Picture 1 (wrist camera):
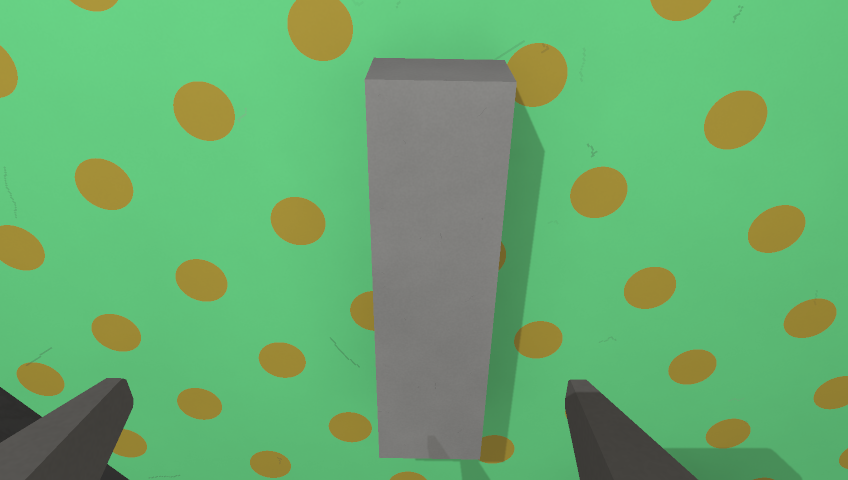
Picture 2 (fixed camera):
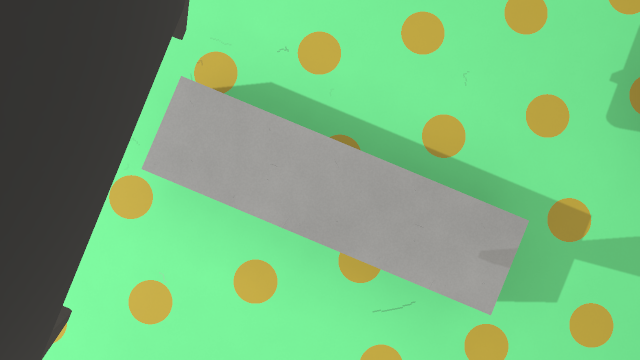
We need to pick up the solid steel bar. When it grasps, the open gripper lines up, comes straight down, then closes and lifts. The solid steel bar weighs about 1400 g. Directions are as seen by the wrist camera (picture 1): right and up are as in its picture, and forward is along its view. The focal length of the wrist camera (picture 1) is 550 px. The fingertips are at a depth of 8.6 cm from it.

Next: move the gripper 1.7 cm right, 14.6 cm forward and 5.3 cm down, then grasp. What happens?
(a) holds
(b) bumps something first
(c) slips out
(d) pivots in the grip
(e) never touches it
d
